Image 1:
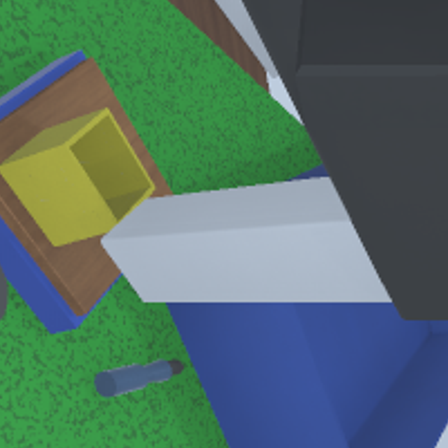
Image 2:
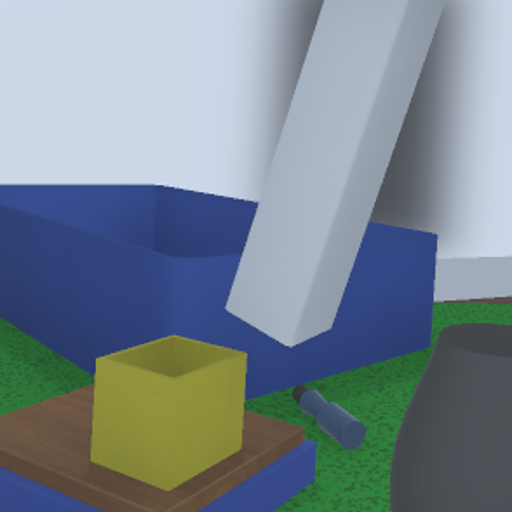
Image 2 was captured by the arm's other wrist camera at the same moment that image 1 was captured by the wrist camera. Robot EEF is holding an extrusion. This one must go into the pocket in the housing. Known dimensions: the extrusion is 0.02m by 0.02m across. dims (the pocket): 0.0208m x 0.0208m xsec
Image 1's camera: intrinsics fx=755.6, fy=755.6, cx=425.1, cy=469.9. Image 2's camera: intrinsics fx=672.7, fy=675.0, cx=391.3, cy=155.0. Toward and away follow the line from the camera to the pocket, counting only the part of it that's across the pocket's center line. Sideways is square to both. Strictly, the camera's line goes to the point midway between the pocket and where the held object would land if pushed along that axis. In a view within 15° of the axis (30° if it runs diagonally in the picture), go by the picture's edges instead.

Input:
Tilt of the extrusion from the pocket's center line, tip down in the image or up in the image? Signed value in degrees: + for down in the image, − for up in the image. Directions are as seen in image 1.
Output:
-5
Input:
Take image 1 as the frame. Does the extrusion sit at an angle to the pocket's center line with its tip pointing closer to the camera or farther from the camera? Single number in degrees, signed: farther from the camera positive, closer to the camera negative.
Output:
16
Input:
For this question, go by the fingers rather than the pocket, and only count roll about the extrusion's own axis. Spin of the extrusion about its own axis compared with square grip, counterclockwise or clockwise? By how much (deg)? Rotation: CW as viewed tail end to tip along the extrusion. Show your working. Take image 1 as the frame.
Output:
Across its tip, its midline runs from (124, 217) to (168, 282)
Square in the fingers, that would run from (116, 229) to (175, 270)
So it's rolled about 24° clockwise
Answer: 24° clockwise
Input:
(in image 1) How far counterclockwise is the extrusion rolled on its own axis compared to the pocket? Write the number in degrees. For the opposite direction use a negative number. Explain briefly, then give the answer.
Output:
Across its tip, its midline runs from (124, 217) to (168, 282)
Matched to the pocket, that would run from (125, 217) to (167, 283)
So it's rolled about 2° counterclockwise
Answer: 2
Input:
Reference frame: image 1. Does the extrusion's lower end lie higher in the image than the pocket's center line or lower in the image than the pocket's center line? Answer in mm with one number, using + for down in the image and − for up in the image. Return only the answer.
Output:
21.9
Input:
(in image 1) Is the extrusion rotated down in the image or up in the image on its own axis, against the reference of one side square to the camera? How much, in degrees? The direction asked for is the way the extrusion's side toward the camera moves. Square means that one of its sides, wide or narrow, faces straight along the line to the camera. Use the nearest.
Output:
32° down
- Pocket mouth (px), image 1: (113, 168)
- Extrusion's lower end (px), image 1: (147, 251)
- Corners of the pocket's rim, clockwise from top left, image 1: (69, 147), (108, 114), (151, 186), (118, 222)
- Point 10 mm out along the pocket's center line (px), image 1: (142, 158)
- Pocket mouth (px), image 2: (174, 355)
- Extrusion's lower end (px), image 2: (279, 317)
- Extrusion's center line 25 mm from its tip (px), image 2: (311, 223)
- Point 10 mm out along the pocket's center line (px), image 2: (176, 312)
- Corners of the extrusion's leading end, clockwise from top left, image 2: (222, 307), (271, 292), (333, 327), (289, 347)
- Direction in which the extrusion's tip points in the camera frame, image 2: [-0.33, 0.93, 0.15]
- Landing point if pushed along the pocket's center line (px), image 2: (277, 350)
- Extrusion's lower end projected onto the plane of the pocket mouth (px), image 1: (123, 257)
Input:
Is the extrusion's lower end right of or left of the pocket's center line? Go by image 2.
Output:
Right
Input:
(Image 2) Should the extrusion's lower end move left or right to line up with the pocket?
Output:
Left
